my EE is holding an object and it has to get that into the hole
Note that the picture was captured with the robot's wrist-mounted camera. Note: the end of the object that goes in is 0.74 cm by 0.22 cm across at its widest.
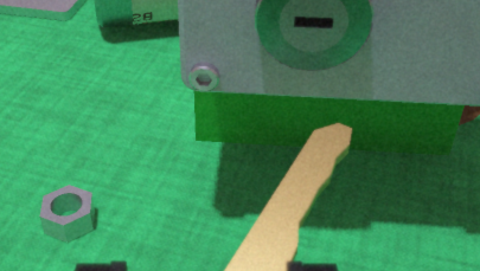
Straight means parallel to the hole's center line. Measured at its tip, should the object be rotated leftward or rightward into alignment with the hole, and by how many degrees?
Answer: Leftward, 28.4°
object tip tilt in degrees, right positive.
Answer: 28.4
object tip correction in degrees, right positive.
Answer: -28.4
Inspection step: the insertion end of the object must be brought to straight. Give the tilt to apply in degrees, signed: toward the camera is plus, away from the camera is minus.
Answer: -8.5°
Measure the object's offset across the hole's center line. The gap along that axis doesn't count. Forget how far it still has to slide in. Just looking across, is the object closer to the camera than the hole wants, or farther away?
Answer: farther away
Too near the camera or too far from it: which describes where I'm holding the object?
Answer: Too far from it.
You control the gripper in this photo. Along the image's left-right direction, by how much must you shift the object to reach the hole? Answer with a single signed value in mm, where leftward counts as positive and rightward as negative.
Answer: +3.6 mm
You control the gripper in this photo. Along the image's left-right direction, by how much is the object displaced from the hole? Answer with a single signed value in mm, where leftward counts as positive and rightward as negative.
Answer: -3.6 mm
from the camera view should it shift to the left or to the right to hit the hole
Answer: to the left
